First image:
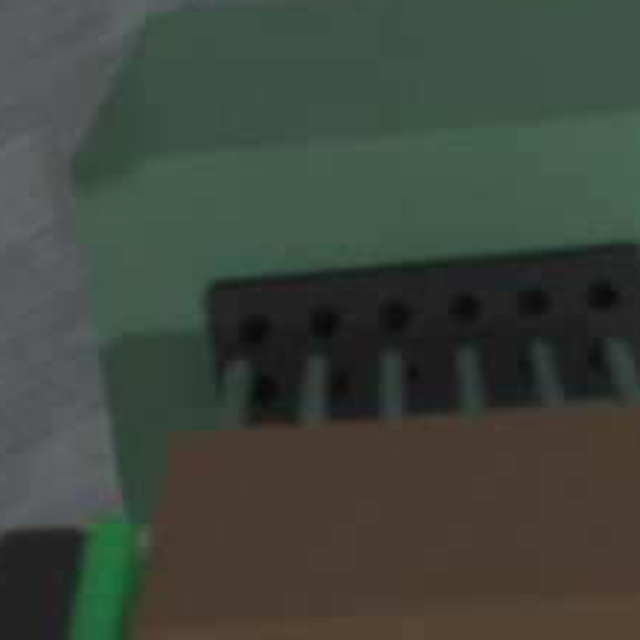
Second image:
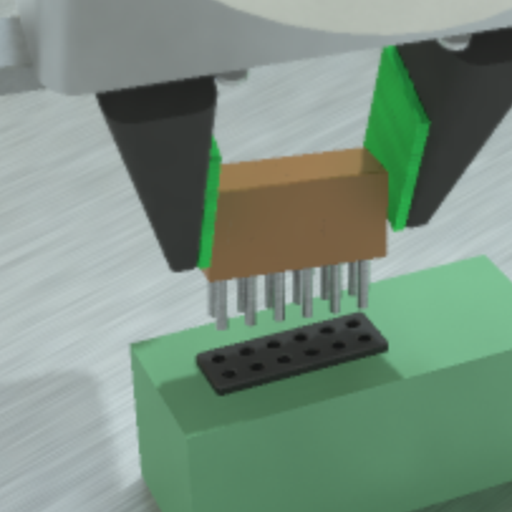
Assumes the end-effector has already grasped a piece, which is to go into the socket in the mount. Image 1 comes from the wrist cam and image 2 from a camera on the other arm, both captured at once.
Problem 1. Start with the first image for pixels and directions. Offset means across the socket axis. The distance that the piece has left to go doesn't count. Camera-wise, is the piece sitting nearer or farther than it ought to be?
nearer
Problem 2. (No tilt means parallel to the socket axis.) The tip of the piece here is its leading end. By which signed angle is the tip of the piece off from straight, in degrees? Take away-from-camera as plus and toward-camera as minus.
+4°
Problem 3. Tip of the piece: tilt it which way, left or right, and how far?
3° to the right
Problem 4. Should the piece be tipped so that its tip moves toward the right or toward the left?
Its tip should move toward the right.
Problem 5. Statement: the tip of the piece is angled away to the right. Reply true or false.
false
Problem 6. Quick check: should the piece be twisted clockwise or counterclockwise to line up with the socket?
counterclockwise
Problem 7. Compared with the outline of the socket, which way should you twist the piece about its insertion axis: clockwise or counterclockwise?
Twist it counterclockwise.
